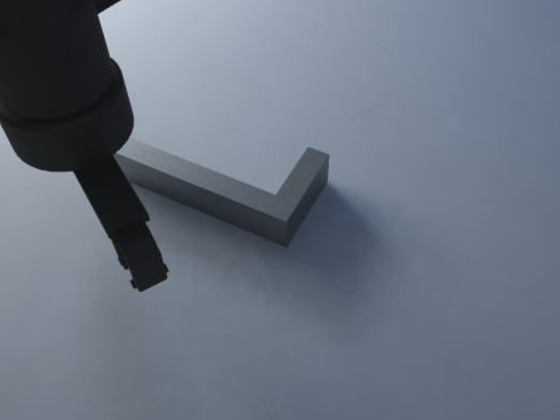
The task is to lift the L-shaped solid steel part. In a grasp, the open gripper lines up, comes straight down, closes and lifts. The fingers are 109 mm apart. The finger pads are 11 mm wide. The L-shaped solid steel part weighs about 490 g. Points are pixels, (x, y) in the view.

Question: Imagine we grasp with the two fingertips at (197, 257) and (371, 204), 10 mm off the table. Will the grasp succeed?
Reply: No
